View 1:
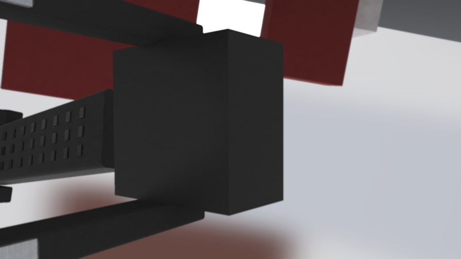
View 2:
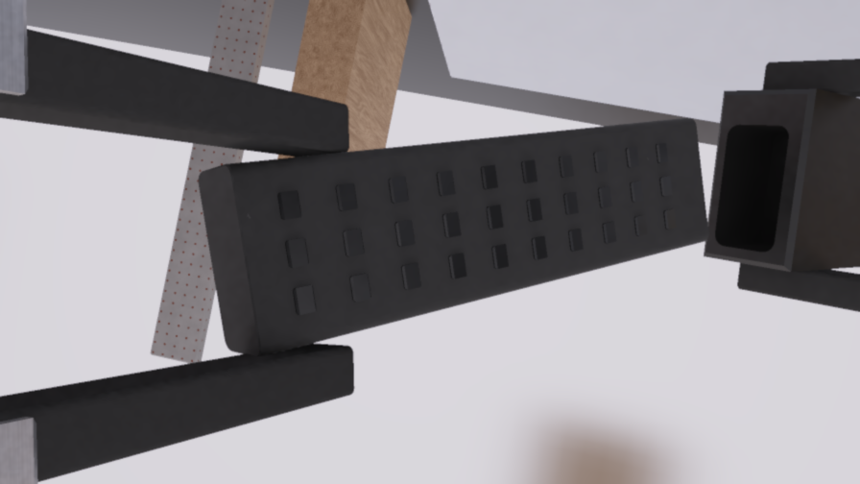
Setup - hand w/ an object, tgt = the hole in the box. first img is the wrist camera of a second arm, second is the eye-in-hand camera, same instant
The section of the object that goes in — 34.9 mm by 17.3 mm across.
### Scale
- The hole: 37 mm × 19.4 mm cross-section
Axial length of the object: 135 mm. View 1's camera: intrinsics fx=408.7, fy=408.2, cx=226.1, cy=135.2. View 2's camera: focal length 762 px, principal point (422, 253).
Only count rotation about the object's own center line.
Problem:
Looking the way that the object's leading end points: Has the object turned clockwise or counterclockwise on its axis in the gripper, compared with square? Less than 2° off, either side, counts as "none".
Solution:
none
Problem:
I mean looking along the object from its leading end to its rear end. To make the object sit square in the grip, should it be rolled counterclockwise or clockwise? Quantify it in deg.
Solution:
Counterclockwise, 1°
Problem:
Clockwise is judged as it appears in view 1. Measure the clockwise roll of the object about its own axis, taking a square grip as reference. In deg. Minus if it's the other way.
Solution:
1
